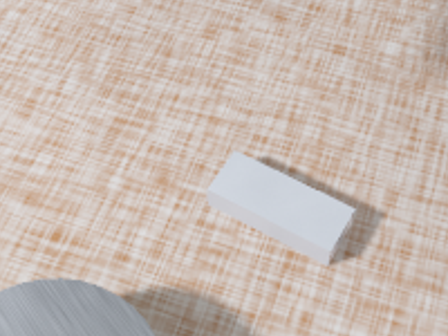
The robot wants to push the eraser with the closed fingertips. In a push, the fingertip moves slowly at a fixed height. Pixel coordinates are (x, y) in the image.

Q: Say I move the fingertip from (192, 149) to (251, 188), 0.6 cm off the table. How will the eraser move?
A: It slides along with almost no turn.

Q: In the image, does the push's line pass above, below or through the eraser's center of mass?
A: Through it
